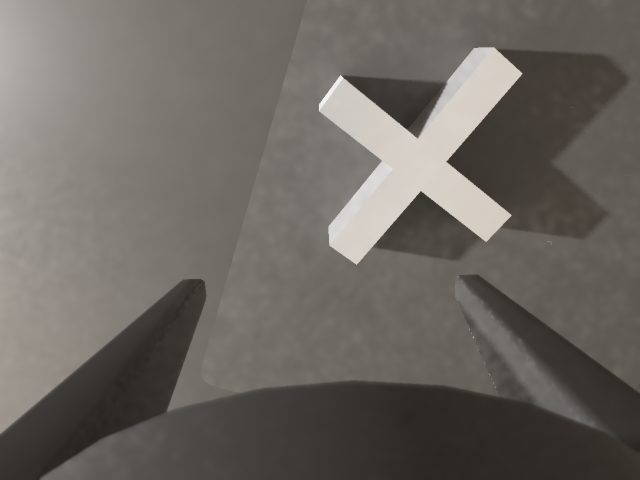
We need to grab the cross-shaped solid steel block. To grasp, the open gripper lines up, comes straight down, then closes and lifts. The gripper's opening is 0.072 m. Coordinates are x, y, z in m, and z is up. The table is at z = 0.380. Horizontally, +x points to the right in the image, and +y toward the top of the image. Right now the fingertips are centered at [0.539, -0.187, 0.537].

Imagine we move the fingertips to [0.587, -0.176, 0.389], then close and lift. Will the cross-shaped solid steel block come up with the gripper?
Yes

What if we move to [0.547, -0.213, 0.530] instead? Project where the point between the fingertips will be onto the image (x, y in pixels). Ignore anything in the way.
[355, 349]

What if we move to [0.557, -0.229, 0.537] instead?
[384, 404]

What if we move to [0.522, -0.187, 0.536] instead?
[271, 285]
